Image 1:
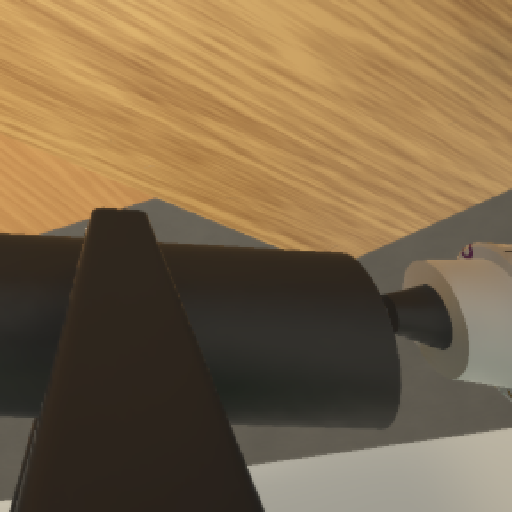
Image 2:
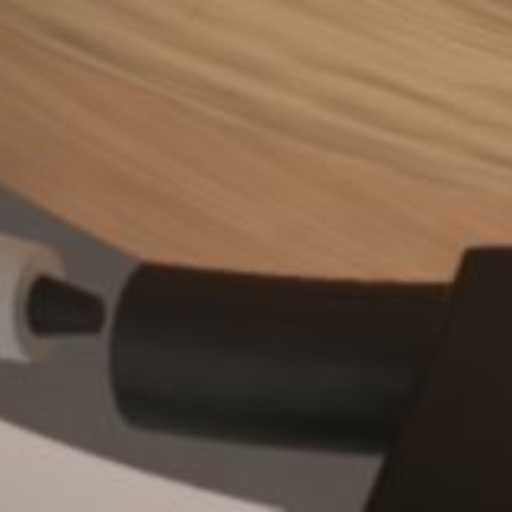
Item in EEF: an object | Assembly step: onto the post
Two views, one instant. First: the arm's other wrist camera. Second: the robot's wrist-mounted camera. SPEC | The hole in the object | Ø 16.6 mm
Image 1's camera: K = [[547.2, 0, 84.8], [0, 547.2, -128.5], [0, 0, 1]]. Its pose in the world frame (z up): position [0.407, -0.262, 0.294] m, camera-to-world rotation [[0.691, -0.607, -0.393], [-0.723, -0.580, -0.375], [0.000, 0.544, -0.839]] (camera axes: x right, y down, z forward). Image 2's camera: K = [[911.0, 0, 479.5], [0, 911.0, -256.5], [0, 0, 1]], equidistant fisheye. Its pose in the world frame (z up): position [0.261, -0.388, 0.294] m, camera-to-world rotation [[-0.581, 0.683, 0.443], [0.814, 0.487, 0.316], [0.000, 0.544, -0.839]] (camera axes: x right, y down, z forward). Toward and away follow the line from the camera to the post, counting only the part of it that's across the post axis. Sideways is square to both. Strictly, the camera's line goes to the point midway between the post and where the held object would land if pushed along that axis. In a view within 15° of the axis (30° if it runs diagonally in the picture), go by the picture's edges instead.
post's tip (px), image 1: (388,313)
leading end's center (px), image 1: (358,334)
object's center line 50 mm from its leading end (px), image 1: (19,318)
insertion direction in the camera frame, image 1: [0.99, 0.12, 0.08]
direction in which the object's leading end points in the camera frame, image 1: [0.99, 0.11, 0.07]
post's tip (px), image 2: (97,315)
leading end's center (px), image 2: (142,345)
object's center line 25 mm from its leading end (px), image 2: (371,368)
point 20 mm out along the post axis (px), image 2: (270,338)
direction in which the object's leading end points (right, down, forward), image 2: [-1.00, 0.01, 0.01]
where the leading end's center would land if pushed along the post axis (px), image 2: (92,336)
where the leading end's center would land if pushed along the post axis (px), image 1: (397,336)
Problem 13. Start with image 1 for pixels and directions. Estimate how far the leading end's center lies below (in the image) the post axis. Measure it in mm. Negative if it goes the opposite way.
2.6
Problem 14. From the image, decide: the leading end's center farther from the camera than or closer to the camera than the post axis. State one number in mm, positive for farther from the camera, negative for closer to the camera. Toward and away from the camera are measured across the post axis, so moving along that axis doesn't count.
-0.8
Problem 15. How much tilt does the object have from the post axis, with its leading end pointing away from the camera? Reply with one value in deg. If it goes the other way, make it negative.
-0.8
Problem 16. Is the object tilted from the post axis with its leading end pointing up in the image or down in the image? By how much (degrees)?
up, 0.4°
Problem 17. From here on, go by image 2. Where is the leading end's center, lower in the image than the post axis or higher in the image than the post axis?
lower
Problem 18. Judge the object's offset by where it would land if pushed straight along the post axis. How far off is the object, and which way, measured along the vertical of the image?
2.6 mm toward the bottom
